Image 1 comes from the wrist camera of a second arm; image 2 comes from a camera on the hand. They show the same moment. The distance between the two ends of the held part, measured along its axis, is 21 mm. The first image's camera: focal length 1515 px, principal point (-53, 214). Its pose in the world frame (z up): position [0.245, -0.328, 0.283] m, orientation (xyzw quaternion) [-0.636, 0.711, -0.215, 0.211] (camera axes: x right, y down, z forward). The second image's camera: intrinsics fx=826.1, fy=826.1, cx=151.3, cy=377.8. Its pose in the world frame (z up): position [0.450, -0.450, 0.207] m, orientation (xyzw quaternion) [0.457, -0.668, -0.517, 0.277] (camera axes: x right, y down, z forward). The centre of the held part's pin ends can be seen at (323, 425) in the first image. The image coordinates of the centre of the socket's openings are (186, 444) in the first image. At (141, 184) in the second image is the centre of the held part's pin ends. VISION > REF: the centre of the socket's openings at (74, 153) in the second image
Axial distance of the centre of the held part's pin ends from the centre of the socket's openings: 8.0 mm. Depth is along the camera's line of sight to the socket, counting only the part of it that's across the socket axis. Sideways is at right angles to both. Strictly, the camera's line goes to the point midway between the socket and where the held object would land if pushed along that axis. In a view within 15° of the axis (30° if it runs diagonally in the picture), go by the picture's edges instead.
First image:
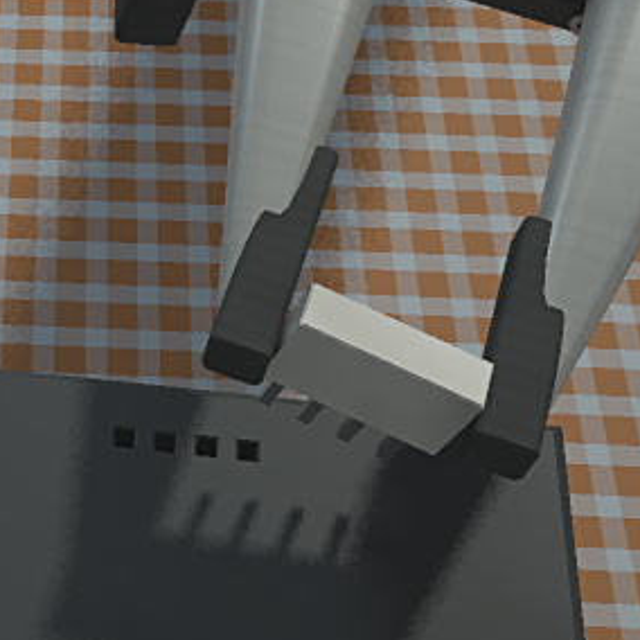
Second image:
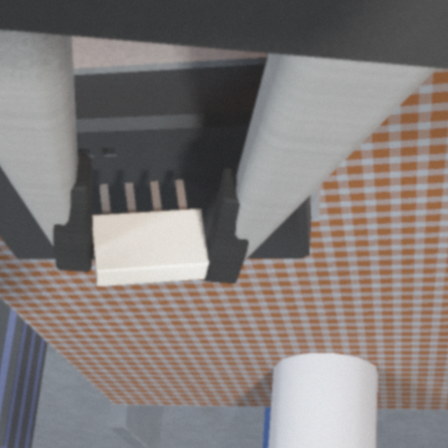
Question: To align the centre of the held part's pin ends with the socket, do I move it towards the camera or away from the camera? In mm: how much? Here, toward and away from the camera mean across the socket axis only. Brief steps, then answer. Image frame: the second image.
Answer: The second image: leading end at (141, 184), socket at (74, 153)
The first image: leading end at (323, 425), socket at (186, 444)
Let g be the gap along the axis, d the offset away from the second image's camera, and s the offset to the right in the second image
s ≈ 14.5 mm
In the second image it looks 3.5 mm out along the axis: 0.84 g + 0.54 d - 0.03 s = 3.5
In the first image it looks 6.1 mm out along the axis: 0.46 g - 0.87 d - 0.16 s = 6.1
Solving: g = 8.1 mm, d = -5.4 mm
Final answer: 5.4 mm away

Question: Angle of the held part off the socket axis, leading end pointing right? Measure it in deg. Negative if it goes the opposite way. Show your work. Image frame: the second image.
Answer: Leading end at (141, 184)
20 mm back along its center line: (151, 272)
If it were straight, that would be at (130, 274)
The difference has a component of 20.6 px right
At about 5.16 px/mm, that's 20.6 / 5.16 = 4.0 mm
Its tail end leans asin(4.0 / 20) = 12° that way, so its leading end points left
Final answer: -12

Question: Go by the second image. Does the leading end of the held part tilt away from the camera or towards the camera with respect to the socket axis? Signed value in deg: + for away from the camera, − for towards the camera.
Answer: +4

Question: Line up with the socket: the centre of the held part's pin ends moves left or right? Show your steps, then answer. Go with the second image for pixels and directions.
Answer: Leading end at (141, 184), socket at (74, 153)
Gap along the axis ≈ 8.0 mm
Pushed straight in, it lands at (145, 150)
Its miss has a component of 70.4 px right
Scale that way ≈ 4.85 px/mm
Offset = 70.4 / 4.85 = 14.5 mm
Final answer: Left

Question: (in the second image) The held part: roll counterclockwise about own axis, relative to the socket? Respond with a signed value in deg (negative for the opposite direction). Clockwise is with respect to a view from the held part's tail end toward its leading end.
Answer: -15
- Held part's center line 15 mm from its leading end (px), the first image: (375, 368)
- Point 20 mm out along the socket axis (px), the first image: (204, 365)
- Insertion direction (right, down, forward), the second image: [0.10, -0.94, 0.31]
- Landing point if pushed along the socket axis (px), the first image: (312, 455)

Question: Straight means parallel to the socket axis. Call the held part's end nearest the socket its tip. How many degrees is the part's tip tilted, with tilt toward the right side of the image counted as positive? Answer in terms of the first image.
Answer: -12°

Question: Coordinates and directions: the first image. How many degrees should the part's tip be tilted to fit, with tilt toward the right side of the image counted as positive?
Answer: 12°

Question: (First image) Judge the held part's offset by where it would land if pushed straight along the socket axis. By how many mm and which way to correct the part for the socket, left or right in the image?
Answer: 15.0 mm left

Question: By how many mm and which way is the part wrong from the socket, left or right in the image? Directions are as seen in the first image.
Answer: 15.0 mm right
